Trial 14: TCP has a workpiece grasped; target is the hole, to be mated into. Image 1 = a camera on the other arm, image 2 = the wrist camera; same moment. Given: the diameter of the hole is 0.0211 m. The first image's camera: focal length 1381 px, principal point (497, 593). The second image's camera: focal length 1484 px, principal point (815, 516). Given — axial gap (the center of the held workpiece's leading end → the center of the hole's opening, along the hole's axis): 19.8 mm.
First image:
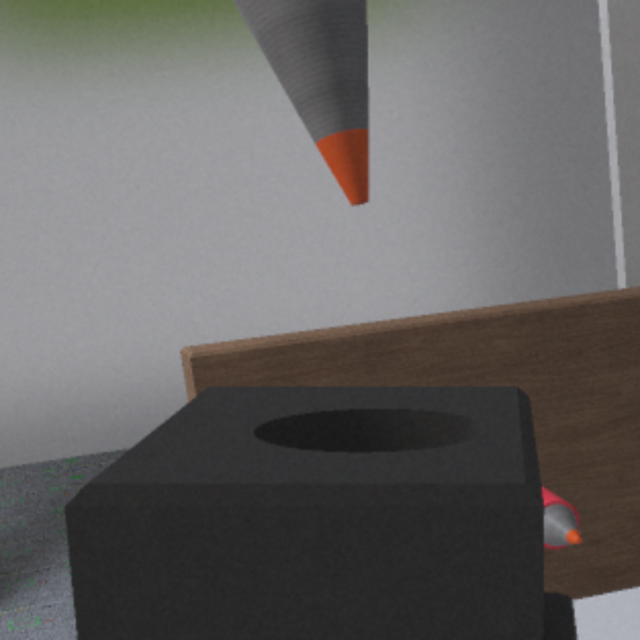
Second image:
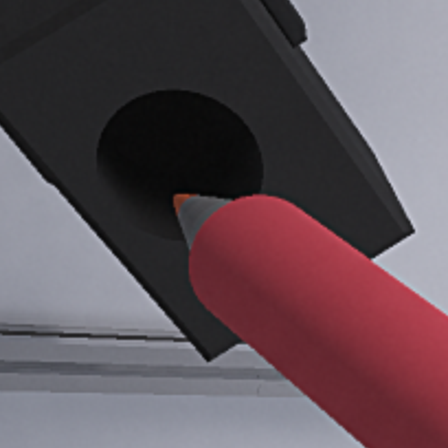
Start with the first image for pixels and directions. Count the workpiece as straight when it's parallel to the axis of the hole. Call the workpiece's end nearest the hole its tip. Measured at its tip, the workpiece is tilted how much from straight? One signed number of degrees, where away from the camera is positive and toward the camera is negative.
-12°

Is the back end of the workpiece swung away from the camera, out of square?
Yes

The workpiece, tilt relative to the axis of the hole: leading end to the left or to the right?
right

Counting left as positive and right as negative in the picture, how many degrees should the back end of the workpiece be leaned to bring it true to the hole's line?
-14°

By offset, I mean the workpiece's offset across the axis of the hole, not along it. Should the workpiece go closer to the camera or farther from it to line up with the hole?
Farther

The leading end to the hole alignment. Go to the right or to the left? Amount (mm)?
0.4 mm right

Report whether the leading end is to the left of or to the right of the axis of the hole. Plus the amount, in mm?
0.4 mm left
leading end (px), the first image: (360, 203)
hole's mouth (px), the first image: (370, 428)
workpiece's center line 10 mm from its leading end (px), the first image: (327, 85)
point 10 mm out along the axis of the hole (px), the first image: (367, 317)
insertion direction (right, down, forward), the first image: [0.00, 0.95, 0.30]
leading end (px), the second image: (179, 199)
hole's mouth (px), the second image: (181, 167)
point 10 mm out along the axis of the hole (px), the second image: (186, 190)
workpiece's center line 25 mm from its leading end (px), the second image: (266, 269)
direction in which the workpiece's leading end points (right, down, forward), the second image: [-0.66, -0.45, 0.60]
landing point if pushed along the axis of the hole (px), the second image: (170, 152)
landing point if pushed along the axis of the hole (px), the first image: (366, 433)
